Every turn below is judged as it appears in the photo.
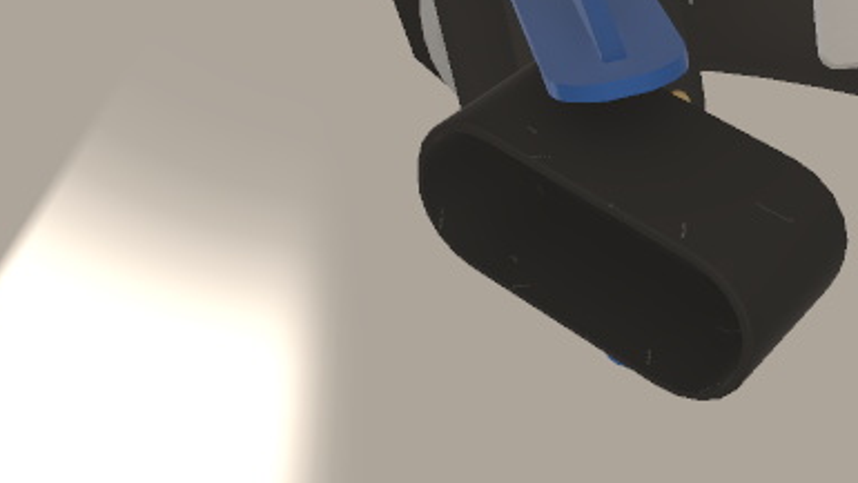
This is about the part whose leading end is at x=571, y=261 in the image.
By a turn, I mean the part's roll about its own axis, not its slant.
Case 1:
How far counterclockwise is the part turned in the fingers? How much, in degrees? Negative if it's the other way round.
-26
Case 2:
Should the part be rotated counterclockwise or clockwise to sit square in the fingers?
counterclockwise
